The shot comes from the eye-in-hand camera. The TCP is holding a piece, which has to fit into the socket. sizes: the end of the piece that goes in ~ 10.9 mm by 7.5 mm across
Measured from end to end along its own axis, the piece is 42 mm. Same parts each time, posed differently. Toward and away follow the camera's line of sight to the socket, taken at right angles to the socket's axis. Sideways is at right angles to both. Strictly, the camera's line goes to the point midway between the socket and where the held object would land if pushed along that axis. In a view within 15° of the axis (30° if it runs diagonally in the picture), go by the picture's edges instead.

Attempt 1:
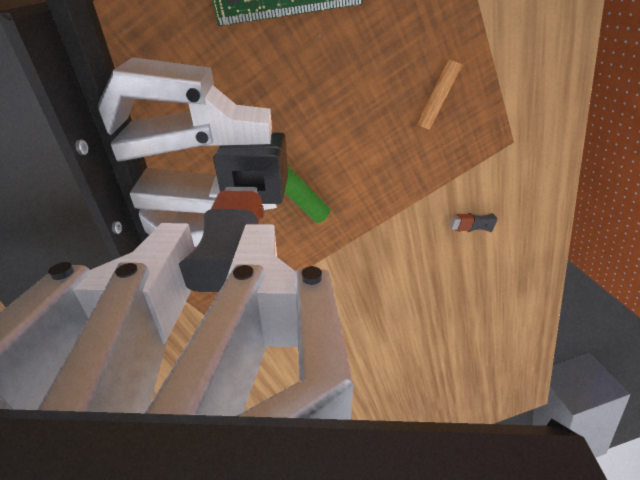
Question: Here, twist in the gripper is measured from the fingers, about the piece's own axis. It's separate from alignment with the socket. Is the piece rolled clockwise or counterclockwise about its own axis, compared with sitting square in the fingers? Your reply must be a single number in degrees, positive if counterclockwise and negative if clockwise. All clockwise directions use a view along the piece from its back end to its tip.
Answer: 0

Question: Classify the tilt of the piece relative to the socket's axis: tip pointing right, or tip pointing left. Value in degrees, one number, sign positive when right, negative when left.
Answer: 0

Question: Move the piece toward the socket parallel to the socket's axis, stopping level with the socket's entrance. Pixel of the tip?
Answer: [248, 180]

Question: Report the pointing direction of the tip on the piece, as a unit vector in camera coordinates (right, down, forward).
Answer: [0.04, -0.62, 0.79]

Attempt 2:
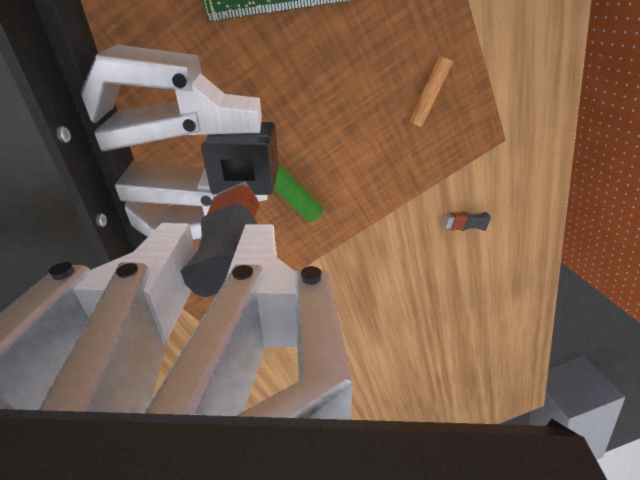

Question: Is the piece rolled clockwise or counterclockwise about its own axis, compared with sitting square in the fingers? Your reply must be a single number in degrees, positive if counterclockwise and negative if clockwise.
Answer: +24

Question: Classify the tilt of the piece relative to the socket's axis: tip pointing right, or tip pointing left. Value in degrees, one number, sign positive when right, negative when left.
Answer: -2

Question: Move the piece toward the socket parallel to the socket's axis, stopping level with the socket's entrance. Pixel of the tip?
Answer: [243, 181]

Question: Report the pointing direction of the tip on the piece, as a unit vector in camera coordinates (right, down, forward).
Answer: [-0.01, -0.63, 0.78]

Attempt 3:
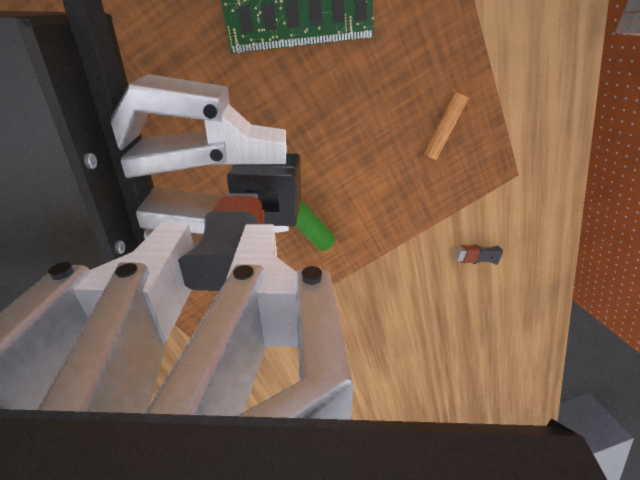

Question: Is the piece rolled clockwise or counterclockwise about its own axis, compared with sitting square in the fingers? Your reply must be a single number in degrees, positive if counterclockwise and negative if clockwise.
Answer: 0

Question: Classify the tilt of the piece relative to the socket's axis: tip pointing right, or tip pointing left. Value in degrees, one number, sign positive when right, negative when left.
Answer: 0

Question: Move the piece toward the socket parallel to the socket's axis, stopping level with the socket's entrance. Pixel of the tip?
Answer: [244, 200]

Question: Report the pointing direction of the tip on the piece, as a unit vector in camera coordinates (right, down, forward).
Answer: [0.03, -0.54, 0.84]

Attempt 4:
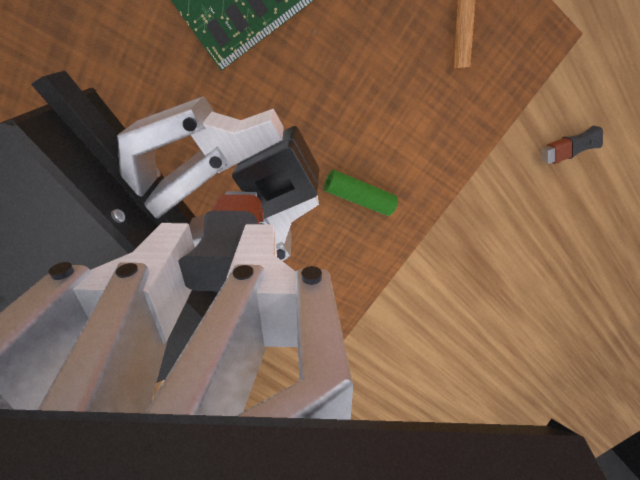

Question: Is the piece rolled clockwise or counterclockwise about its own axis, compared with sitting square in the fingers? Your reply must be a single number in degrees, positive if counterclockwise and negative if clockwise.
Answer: 0

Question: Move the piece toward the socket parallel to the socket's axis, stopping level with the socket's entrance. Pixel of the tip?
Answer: [244, 198]

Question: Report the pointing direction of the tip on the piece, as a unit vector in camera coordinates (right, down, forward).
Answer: [0.03, -0.56, 0.83]

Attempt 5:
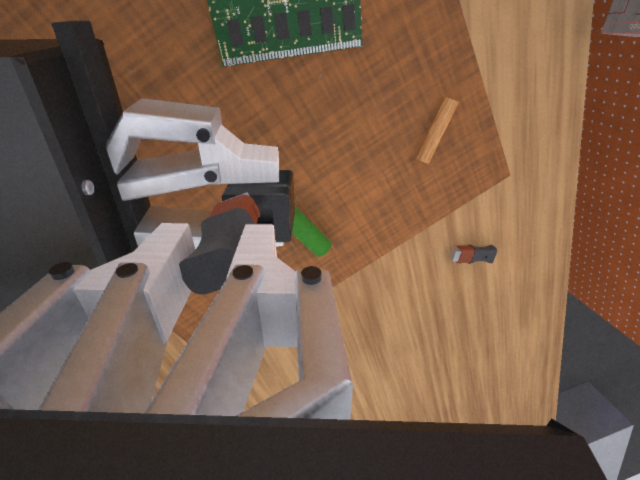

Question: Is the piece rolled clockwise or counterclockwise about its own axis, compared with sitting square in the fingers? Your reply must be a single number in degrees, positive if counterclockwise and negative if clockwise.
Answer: +20

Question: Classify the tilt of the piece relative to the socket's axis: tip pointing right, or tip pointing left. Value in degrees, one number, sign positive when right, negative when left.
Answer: -1

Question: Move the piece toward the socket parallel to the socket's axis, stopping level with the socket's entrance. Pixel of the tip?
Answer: [239, 204]

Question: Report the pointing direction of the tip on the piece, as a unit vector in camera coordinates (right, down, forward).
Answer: [-0.02, -0.51, 0.86]

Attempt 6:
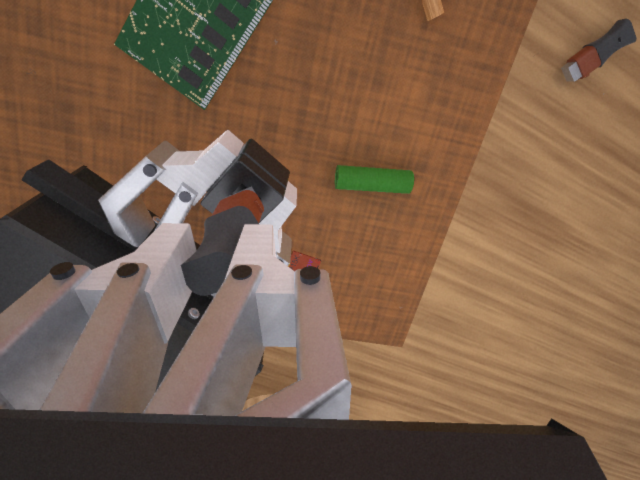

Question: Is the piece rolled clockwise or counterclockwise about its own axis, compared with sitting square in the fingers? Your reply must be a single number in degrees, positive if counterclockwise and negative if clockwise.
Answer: +24

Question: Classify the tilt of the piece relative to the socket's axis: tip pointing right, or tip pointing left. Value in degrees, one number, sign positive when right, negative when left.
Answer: 0

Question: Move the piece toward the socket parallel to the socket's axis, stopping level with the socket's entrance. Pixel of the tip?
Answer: [244, 199]

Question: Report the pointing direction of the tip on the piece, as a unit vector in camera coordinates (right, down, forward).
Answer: [0.04, -0.57, 0.82]

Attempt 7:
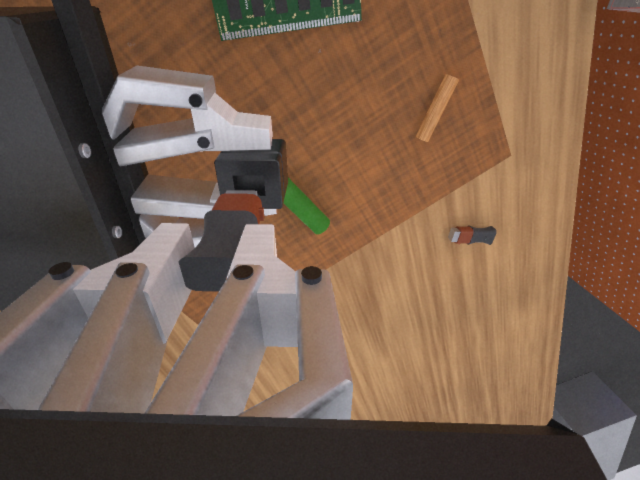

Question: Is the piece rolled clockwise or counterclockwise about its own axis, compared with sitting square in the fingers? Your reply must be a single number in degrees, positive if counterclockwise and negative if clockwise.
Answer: 0

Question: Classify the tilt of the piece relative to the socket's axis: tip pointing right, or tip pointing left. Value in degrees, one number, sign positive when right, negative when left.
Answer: 0

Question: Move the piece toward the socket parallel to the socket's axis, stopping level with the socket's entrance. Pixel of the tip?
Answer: [249, 185]

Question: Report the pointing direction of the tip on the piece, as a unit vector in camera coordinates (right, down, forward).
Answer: [0.03, -0.58, 0.82]

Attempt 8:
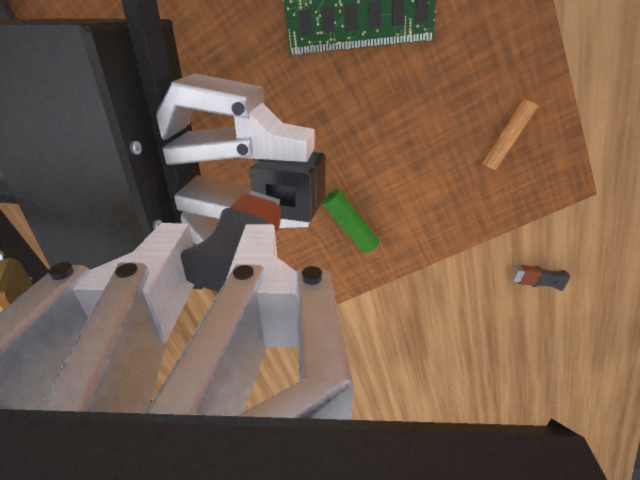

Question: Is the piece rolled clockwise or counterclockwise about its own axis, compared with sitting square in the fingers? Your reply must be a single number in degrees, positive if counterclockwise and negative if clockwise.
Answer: -12

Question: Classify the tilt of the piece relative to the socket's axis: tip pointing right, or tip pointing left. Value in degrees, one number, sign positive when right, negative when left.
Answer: -1

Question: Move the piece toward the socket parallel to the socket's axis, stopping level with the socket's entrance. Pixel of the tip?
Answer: [275, 191]

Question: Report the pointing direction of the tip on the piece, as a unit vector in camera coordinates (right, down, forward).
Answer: [0.23, -0.53, 0.82]
